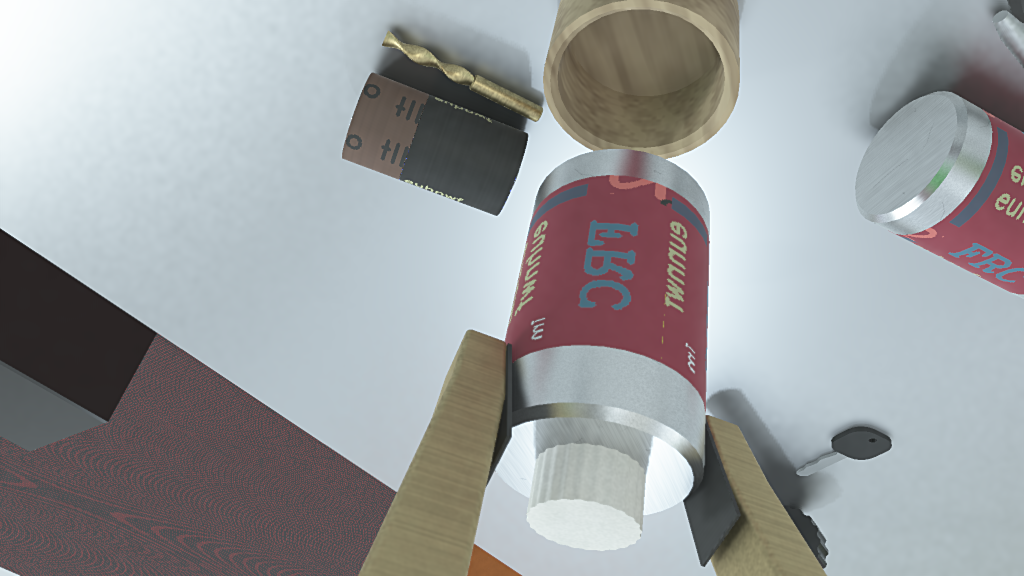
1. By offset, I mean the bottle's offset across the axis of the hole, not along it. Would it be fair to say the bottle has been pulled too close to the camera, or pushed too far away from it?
pushed
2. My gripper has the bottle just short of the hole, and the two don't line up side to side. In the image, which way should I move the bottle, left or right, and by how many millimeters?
Right, 0.8 mm
